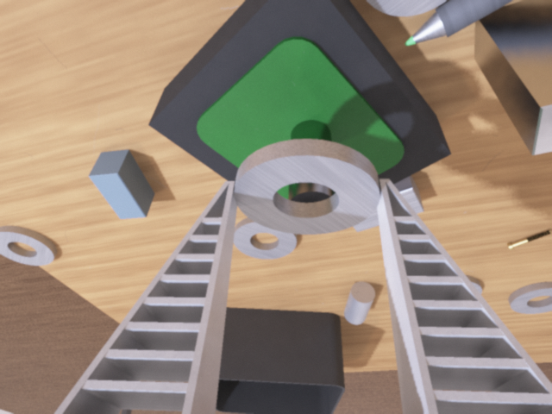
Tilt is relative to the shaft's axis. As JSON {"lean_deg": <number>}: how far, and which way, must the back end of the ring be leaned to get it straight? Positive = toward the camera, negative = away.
{"lean_deg": 10}

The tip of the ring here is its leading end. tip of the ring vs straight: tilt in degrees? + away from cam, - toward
-10°

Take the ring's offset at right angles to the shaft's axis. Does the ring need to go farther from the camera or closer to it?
Farther from the camera, by 19.3 mm.

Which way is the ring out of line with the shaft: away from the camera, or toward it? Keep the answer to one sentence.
It is out of line toward the camera.

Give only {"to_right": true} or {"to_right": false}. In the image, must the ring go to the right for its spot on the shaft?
{"to_right": true}

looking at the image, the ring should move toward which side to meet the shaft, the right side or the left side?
the right side

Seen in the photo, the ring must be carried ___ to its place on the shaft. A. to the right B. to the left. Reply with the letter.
A
